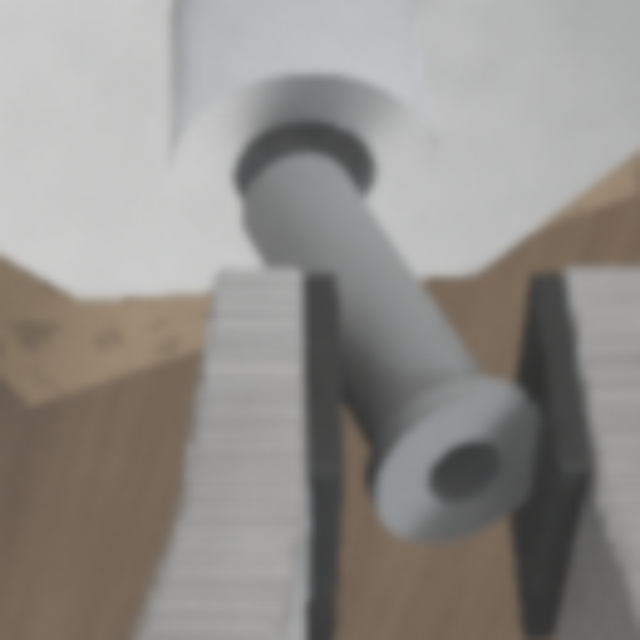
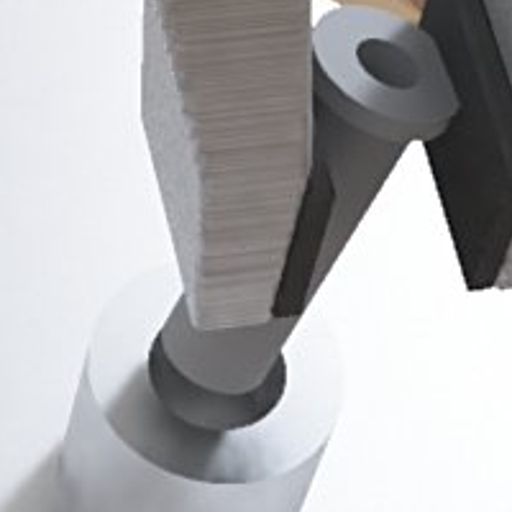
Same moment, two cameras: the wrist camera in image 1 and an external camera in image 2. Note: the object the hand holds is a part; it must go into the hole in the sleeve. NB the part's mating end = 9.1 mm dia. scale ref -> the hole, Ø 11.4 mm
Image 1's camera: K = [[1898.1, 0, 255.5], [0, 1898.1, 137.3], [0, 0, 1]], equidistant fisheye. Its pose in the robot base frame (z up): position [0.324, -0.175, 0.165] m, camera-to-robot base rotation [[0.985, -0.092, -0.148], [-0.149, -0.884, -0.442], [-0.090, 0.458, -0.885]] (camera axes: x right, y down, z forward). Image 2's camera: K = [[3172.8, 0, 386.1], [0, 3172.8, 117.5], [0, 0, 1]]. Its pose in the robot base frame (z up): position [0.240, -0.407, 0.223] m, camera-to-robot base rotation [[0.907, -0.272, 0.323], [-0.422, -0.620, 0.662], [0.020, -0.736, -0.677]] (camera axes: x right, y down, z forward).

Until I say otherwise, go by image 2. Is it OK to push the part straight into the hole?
Not yet. Tilt the part's tail end 10 degrees left and 17 degrees closer to the camera, pivoting on its tip. Then guide it straight in.
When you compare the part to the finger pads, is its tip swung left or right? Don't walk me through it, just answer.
Left
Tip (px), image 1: (296, 204)
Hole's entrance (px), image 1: (304, 174)
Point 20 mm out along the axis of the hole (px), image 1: (319, 366)
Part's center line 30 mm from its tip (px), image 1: (448, 446)
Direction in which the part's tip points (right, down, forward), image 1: [-0.32, -0.50, 0.80]
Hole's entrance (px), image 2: (217, 368)
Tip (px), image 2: (214, 350)
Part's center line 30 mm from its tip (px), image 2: (373, 88)
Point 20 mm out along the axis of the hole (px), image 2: (261, 236)
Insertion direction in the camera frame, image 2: [-0.21, 0.56, 0.80]
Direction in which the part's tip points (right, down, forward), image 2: [-0.43, 0.69, 0.58]
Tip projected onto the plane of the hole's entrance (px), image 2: (207, 370)
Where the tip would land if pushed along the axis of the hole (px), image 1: (294, 175)
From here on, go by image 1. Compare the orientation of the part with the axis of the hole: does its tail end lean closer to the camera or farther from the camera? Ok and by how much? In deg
Closer, 9 degrees
